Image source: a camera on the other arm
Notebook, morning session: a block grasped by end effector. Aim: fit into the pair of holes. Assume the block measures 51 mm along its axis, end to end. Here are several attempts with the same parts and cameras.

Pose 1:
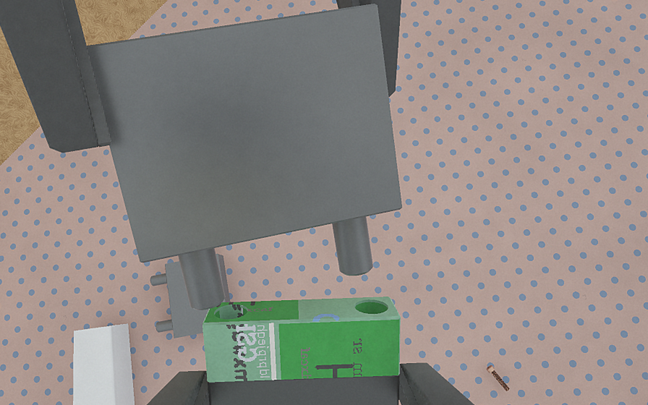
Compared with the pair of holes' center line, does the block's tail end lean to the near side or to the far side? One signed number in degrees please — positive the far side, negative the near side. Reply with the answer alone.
0

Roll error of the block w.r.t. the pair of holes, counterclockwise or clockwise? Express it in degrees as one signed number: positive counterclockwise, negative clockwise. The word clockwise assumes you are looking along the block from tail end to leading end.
8

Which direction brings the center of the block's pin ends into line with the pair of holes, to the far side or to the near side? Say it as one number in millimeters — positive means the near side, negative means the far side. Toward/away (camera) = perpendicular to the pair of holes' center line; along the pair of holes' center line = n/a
-5.8

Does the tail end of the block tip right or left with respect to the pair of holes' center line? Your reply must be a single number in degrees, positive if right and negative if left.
-8

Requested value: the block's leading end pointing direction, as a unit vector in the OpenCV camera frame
[0.17, 0.96, 0.21]

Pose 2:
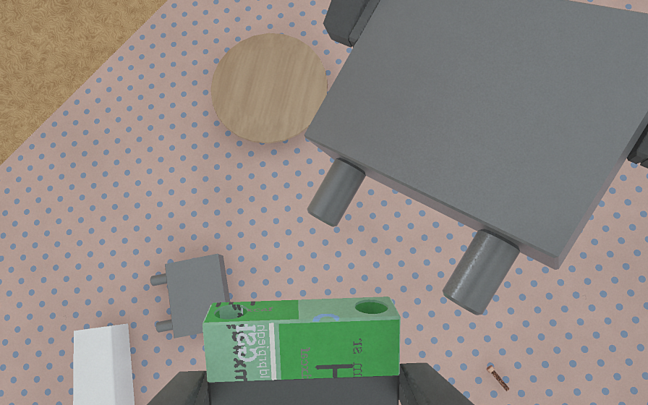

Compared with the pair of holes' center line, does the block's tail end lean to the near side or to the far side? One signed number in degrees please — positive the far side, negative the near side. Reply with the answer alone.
12

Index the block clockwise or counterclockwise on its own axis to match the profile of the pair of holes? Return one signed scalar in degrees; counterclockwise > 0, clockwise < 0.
38

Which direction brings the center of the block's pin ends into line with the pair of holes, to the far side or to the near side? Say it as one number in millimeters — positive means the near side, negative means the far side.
-12.4

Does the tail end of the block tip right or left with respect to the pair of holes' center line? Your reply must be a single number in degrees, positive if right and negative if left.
31

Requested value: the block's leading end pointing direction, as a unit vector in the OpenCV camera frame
[-0.49, 0.87, 0.05]

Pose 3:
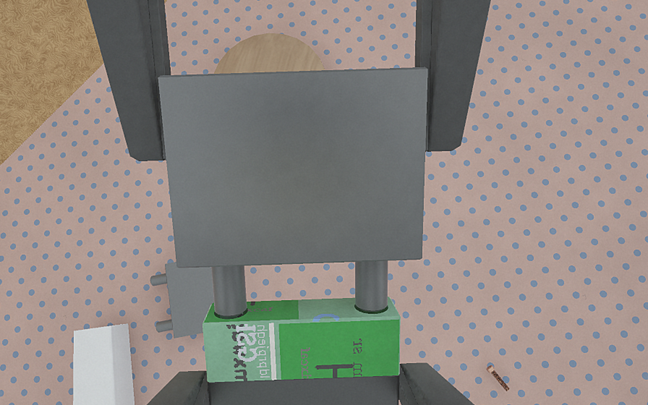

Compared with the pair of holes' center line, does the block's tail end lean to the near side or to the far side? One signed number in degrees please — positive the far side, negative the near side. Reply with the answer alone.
0

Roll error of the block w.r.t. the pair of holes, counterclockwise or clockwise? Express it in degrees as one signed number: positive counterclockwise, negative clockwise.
0

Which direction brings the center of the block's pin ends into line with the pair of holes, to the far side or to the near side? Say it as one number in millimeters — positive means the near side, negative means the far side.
0.0

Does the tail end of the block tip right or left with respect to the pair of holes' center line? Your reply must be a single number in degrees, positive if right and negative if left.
0

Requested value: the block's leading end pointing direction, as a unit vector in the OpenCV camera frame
[0.03, 0.98, 0.22]

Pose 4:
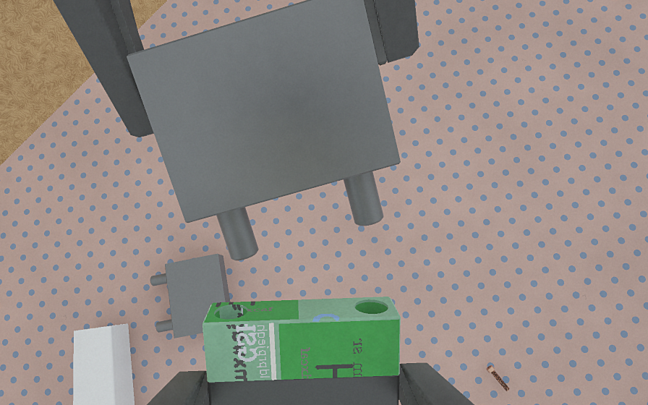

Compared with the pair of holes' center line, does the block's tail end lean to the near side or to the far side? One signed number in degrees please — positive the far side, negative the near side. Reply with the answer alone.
-1

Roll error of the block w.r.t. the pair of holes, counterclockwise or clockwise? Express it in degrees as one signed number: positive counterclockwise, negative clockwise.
-1

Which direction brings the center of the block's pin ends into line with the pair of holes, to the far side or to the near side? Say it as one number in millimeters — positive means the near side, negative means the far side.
11.8

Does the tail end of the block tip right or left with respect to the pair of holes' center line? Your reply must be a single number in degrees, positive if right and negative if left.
-14

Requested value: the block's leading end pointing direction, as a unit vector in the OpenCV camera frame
[0.27, 0.94, 0.22]

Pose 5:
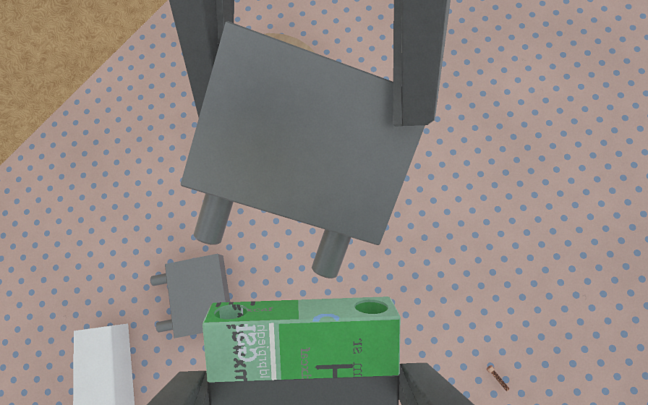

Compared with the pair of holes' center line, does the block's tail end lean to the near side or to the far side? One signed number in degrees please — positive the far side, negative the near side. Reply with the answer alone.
0

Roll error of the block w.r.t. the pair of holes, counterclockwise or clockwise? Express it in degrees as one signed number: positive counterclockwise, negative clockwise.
4

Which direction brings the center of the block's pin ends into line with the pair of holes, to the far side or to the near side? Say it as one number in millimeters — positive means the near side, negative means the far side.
17.2

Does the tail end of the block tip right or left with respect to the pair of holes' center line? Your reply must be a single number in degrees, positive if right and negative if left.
20

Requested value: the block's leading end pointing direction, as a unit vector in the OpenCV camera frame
[-0.31, 0.93, 0.19]

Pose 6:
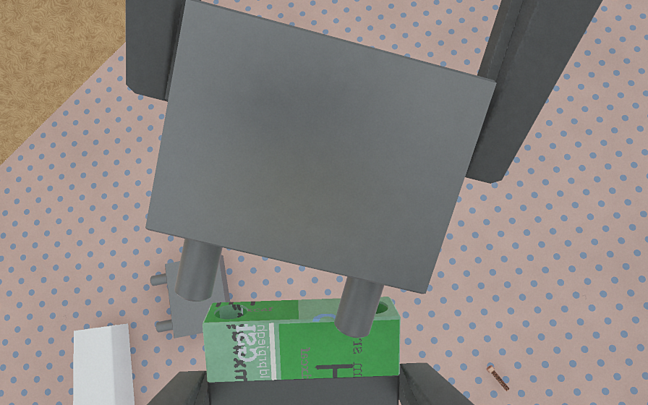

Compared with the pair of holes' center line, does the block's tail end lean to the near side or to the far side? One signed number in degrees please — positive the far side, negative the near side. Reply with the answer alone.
-1

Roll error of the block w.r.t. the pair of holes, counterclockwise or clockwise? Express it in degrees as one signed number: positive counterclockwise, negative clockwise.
0

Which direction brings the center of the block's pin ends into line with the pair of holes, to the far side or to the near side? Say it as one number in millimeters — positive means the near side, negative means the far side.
-12.3

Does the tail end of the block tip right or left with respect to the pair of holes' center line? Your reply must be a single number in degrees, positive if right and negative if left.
16

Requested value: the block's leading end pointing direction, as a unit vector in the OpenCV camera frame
[-0.24, 0.95, 0.21]
